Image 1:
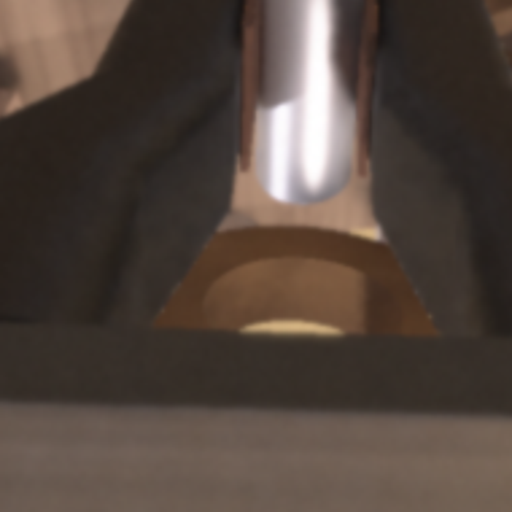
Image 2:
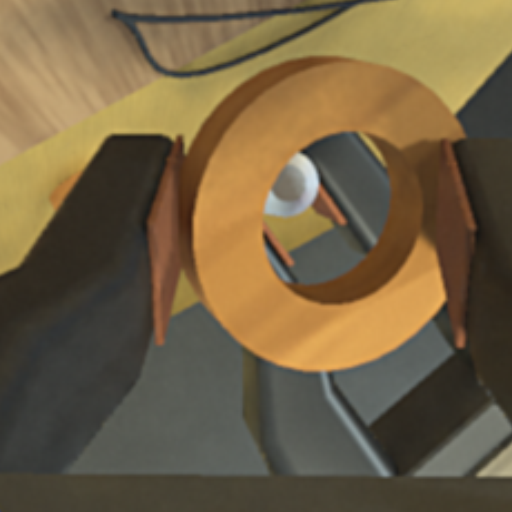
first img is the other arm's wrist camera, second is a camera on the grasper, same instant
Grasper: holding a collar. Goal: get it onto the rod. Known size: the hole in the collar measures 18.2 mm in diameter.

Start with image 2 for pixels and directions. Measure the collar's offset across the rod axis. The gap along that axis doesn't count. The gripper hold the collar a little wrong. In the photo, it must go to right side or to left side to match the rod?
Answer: Left side
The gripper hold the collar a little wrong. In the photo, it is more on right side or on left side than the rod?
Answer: Right side
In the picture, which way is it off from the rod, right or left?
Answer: right
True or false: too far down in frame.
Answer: True
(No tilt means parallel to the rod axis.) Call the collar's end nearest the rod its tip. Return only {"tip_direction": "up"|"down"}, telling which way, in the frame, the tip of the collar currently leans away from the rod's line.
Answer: {"tip_direction": "up"}
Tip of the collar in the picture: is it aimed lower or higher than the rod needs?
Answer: higher
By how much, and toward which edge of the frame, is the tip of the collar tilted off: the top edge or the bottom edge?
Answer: 12° toward the top edge
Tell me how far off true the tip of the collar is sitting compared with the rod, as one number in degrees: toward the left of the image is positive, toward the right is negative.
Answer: 13°
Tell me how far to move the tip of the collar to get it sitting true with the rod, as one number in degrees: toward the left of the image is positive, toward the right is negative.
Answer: -13°
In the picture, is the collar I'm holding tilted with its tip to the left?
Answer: Yes
